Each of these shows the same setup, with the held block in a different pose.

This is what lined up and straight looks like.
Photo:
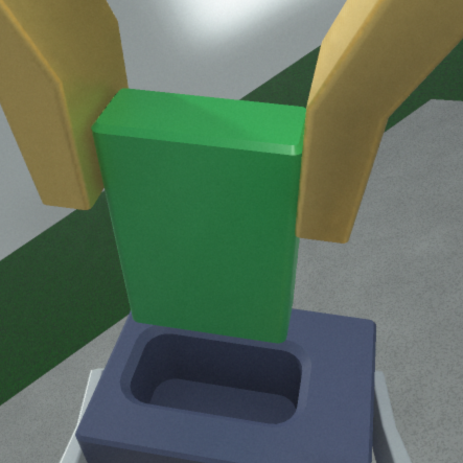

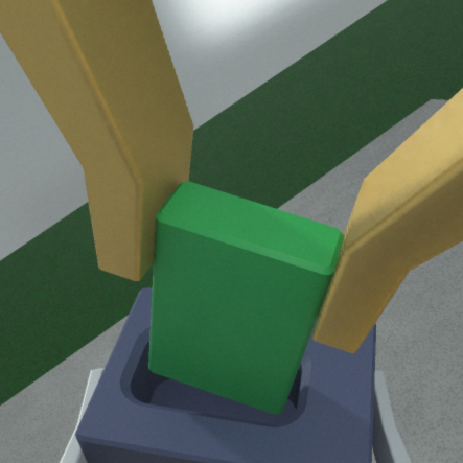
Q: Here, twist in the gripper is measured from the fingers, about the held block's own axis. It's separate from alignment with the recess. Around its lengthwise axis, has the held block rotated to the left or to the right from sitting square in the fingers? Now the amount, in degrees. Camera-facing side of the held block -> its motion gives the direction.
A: 0 degrees
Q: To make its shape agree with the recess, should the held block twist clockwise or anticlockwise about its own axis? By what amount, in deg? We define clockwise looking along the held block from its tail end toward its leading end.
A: 6 degrees anticlockwise
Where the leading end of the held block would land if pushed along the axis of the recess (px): [222, 379]
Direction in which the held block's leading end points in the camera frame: [-0.17, 0.69, 0.71]
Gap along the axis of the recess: 2.5 mm

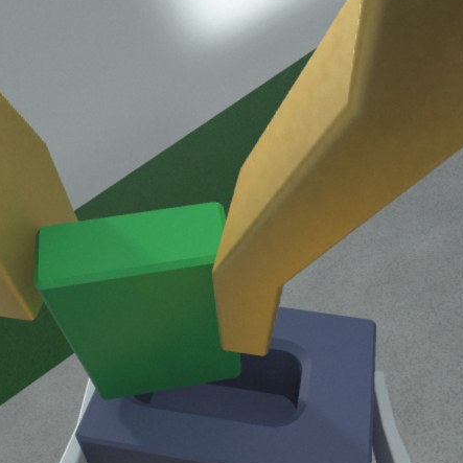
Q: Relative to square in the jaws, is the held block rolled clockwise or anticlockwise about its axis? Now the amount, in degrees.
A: 21 degrees anticlockwise
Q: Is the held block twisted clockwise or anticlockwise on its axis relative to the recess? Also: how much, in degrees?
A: 21 degrees anticlockwise
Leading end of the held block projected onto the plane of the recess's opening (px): [171, 373]
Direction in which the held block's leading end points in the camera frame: [0.01, 0.55, 0.84]
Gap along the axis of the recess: 3.6 mm

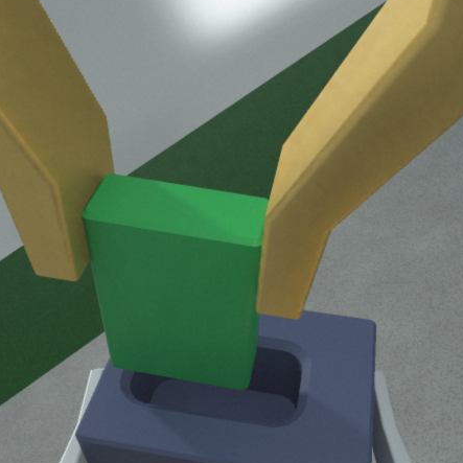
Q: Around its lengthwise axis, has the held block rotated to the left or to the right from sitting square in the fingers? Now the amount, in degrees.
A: 0 degrees
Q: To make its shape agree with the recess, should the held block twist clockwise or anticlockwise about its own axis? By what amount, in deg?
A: 1 degree clockwise
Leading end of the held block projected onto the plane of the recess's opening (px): [186, 367]
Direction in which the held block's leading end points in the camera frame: [-0.08, 0.67, 0.73]
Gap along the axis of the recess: 3.8 mm

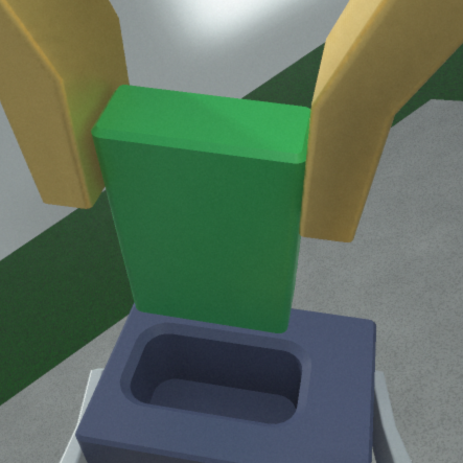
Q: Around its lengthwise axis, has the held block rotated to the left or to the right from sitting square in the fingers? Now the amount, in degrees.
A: 0 degrees
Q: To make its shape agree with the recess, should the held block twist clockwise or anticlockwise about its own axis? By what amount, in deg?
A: 0 degrees
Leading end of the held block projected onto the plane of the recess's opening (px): [219, 361]
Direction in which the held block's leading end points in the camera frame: [-0.02, 0.60, 0.80]
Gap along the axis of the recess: 21.5 mm

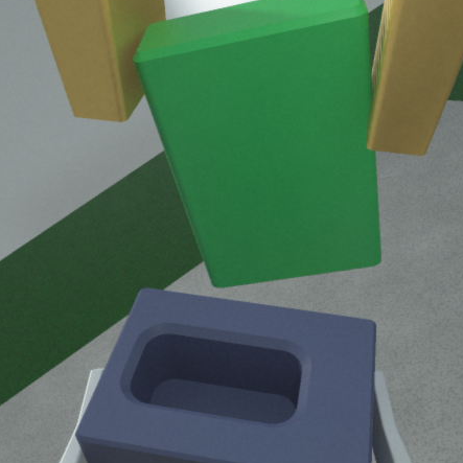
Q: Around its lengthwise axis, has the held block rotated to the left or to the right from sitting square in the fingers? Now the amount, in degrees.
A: 9 degrees right
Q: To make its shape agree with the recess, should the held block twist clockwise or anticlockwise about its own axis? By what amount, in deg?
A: 9 degrees clockwise
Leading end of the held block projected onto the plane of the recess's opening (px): [284, 366]
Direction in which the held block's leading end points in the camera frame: [0.20, 0.70, 0.69]
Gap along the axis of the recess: 34.7 mm

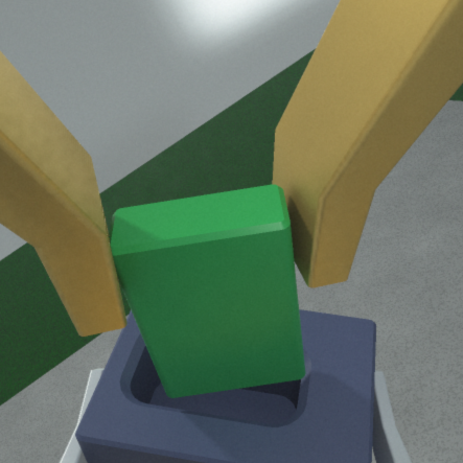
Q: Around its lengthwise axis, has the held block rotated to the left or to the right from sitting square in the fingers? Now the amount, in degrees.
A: 13 degrees left
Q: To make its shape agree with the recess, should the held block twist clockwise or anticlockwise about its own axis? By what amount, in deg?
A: 15 degrees clockwise
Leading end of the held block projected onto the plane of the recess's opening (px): [235, 374]
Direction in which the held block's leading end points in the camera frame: [0.12, 0.69, 0.71]
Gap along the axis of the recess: 2.5 mm

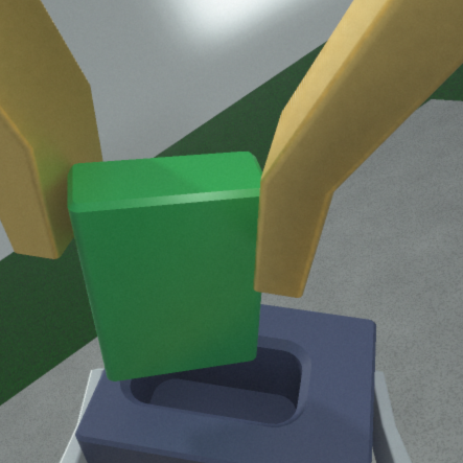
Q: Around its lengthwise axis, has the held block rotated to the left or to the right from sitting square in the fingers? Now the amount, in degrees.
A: 23 degrees right
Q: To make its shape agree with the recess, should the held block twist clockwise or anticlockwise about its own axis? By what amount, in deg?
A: 23 degrees clockwise
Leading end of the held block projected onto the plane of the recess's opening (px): [184, 378]
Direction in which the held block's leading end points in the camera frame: [-0.06, 0.70, 0.71]
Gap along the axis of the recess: 10.7 mm
